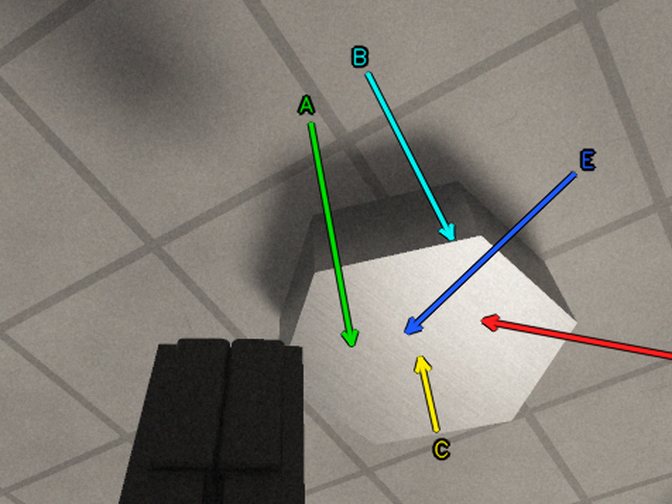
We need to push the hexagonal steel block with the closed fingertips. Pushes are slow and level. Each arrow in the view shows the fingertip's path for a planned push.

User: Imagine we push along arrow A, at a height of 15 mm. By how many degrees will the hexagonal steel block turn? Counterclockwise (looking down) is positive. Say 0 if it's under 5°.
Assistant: 20
